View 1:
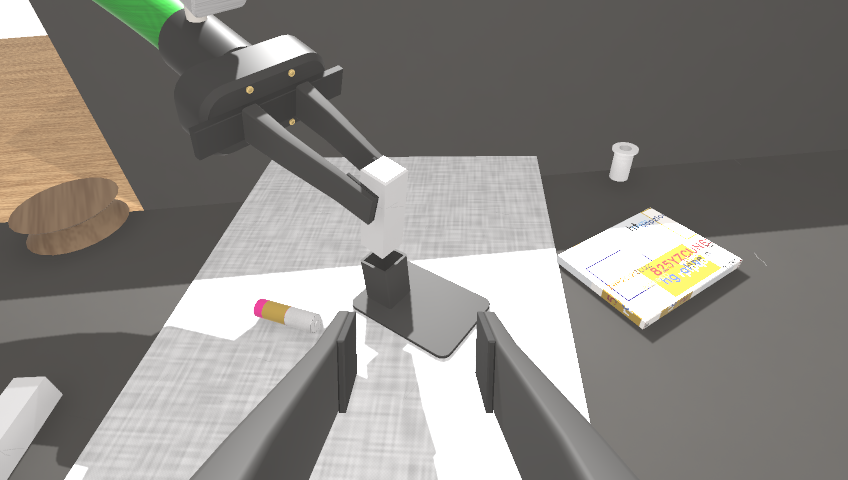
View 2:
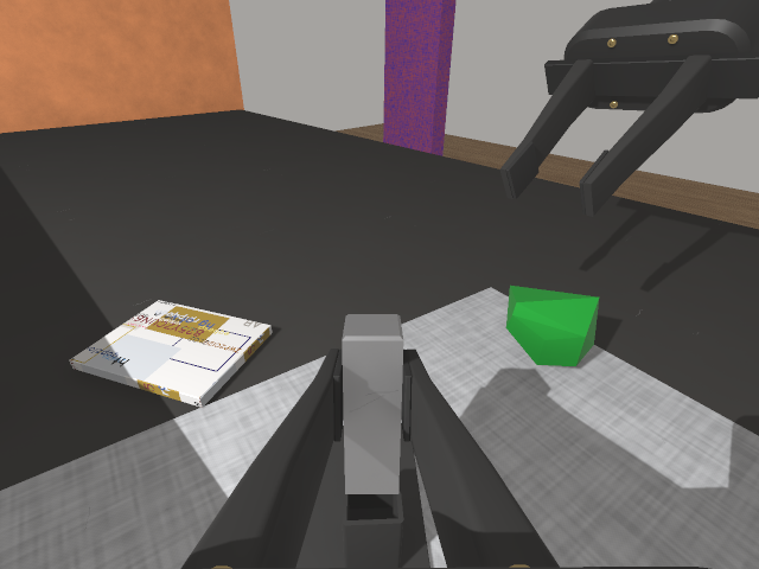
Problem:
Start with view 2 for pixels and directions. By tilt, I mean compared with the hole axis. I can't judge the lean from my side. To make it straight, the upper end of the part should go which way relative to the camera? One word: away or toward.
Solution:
toward
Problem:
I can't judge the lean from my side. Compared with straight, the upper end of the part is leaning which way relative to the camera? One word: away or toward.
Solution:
away
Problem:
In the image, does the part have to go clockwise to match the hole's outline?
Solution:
No.
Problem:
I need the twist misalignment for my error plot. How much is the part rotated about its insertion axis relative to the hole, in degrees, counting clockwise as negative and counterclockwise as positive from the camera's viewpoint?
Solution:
-2.3°
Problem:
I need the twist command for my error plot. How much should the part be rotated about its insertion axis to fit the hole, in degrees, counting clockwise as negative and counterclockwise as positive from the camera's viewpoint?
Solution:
2.3°
